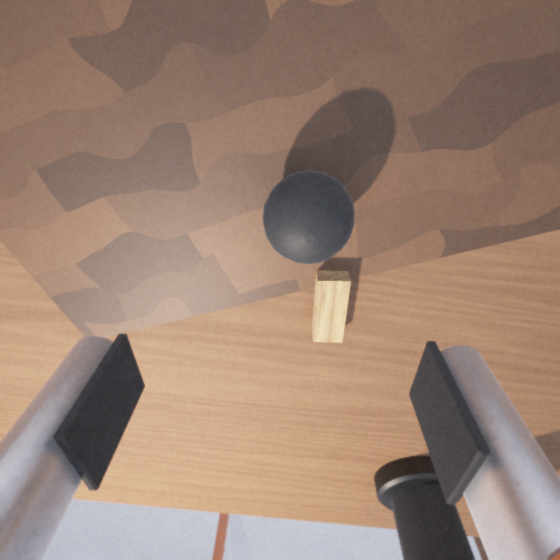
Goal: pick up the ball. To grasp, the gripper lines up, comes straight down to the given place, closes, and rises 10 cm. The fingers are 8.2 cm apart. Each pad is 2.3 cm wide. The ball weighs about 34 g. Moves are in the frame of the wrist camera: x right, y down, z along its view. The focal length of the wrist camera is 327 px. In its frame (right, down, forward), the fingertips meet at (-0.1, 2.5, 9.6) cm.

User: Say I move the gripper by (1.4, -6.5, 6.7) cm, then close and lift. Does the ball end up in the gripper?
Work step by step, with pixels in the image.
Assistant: Open fingertips: (223, 197) and (388, 199)
Their height above the table: 2.7 cm
Way in: clear.
The fingers overlap it by 2.0 cm from their tips.
Width at the pads: 4.6 cm
Once gripped, the pads press on it about 15° from head-on.
Weight: about 34 g
Center of mass: (308, 218), 1.2 cm horizontally from the middle of where it's gripped
The pads can hold that.
Answer: Yes

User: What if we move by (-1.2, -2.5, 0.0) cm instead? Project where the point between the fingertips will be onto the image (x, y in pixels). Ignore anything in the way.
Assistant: (235, 278)

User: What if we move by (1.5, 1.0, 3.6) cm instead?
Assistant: (314, 367)
